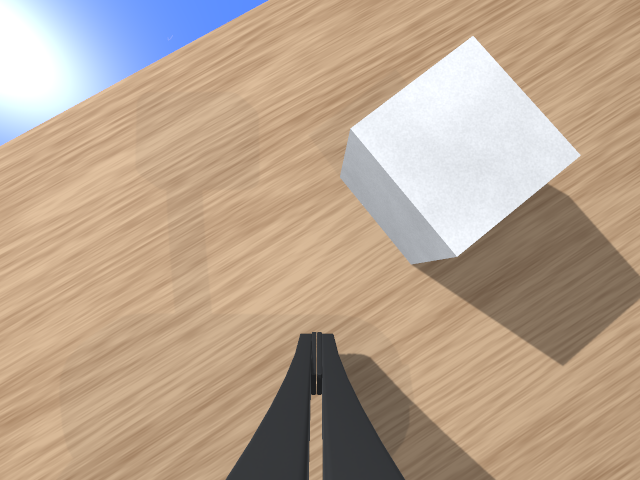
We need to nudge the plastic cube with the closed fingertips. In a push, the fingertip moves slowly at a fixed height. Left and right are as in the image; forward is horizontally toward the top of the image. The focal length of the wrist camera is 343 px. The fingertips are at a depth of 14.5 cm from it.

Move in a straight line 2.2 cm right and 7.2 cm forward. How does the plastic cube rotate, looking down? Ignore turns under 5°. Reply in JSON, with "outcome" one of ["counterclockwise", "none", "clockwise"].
{"outcome": "clockwise"}
